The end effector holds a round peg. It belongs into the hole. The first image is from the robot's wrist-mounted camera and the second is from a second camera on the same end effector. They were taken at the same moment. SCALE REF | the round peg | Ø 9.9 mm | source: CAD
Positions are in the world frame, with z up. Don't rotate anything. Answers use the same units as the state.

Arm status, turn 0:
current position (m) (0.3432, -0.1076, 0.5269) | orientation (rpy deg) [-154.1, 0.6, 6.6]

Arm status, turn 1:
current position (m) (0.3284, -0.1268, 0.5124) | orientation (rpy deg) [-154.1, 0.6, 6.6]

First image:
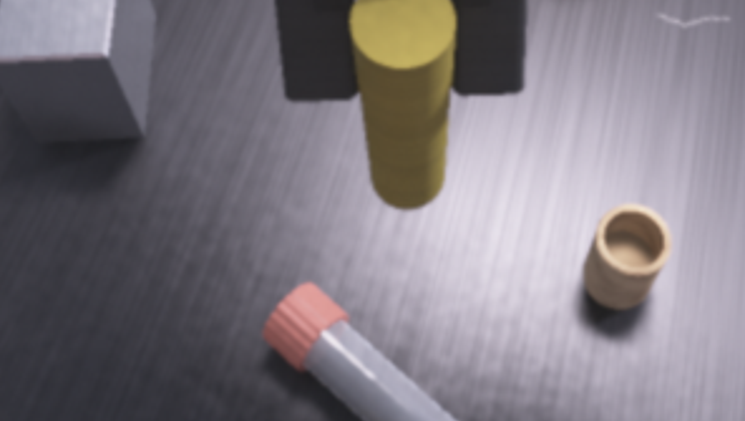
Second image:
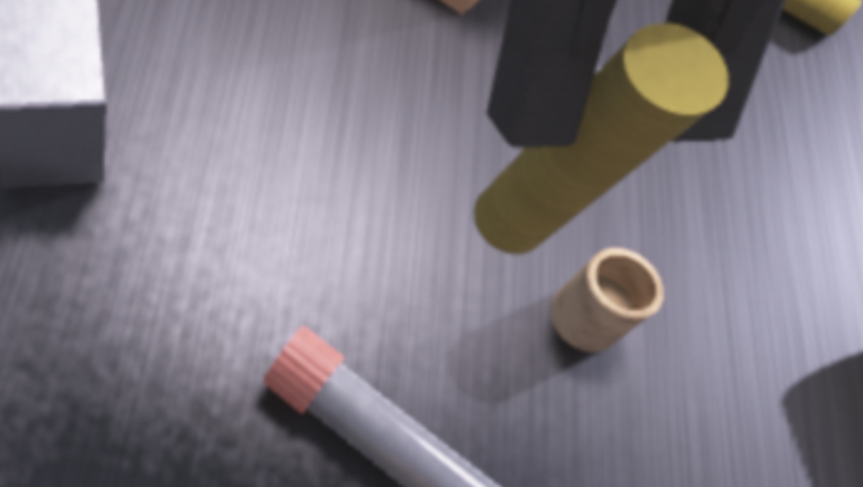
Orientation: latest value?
[-154.1, 0.6, 6.6]
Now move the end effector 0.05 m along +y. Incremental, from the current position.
(0.0000, 0.0500, 0.0000)
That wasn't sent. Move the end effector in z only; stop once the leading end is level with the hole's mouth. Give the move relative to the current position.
(0.0000, 0.0000, -0.0434)
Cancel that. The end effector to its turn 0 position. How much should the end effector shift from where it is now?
(0.0148, 0.0192, 0.0145)
